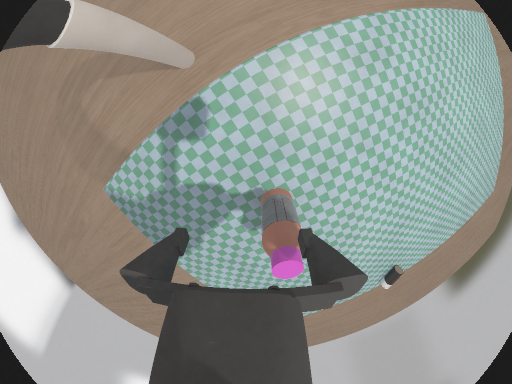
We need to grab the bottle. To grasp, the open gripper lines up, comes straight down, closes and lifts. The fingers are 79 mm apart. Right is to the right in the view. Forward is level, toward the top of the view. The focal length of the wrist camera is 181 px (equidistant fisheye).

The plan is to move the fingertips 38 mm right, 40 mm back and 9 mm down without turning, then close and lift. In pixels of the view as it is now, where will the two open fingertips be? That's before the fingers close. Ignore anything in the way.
(243, 260) and (329, 256)

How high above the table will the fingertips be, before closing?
97 mm

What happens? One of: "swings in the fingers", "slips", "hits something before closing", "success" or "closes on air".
success
